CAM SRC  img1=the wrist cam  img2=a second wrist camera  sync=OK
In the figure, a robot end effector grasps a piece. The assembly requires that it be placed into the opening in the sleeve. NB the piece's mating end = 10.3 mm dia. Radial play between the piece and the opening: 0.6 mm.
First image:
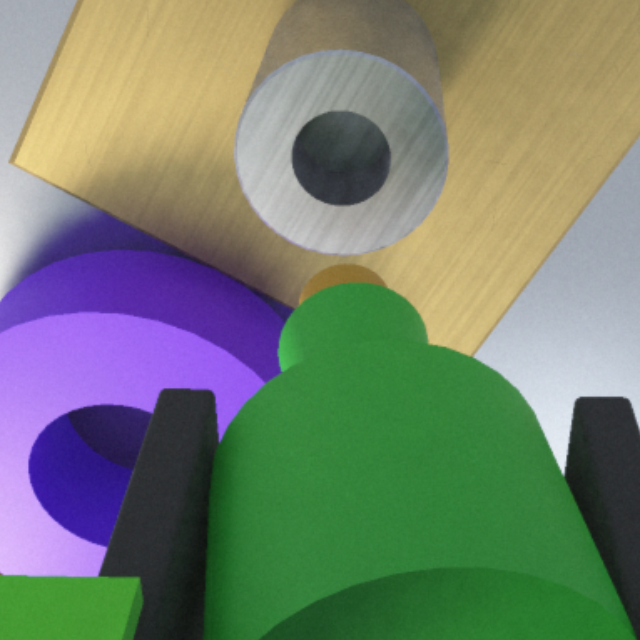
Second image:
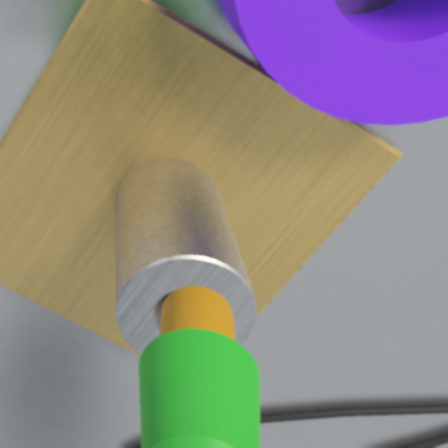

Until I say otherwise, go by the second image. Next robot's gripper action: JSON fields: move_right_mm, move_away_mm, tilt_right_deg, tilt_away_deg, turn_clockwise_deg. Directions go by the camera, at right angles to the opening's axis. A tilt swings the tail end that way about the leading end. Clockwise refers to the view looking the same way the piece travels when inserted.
{"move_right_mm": -1.8, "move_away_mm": 12.0, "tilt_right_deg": 8, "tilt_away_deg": 0, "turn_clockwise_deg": 0}
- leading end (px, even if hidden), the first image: [344, 304]
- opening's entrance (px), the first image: [341, 159]
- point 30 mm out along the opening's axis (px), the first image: [327, 276]
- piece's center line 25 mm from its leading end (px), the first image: [368, 426]
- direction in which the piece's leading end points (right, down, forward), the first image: [-0.11, -0.51, 0.85]
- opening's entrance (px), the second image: [186, 315]
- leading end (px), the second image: [196, 312]
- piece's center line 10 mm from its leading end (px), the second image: [197, 370]
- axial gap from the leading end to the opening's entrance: 12.6 mm
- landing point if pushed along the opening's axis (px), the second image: [186, 257]
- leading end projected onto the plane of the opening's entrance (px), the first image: [349, 255]
